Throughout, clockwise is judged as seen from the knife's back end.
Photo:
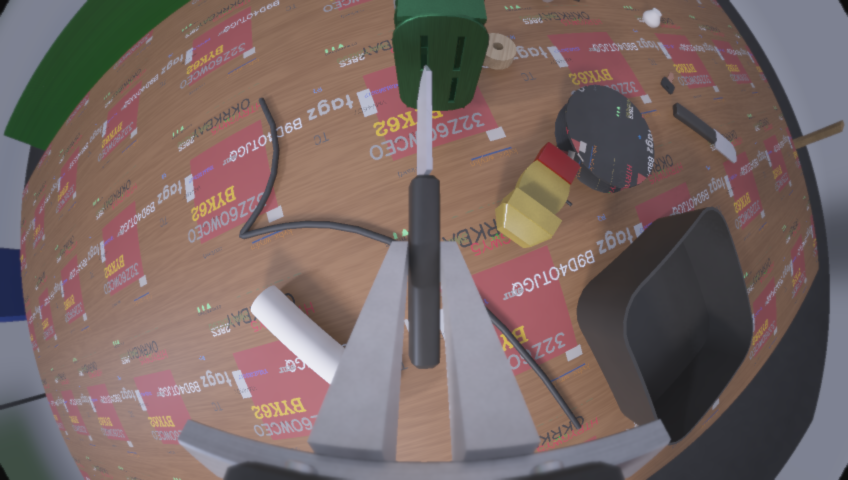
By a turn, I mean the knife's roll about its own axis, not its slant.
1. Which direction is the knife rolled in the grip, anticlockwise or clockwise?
clockwise
